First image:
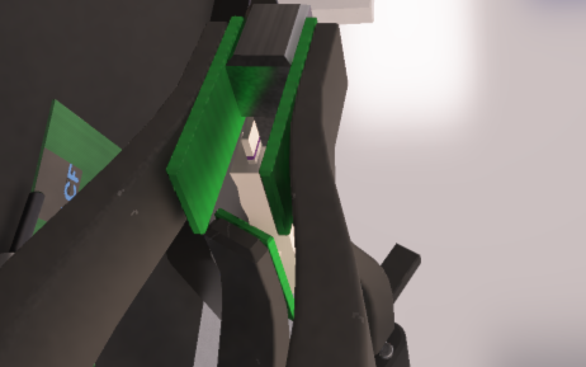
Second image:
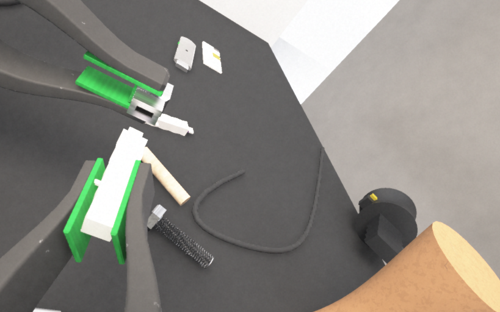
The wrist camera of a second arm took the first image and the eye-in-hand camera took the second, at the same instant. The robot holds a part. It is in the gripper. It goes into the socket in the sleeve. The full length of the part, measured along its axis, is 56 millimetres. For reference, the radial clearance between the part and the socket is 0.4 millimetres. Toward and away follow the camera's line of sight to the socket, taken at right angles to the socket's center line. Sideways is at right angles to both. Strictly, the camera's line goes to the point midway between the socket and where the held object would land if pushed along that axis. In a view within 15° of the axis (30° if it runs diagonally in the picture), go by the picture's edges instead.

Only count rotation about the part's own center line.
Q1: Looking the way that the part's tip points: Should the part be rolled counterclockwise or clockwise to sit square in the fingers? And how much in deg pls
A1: 29° counterclockwise
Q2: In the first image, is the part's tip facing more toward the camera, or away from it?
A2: Toward
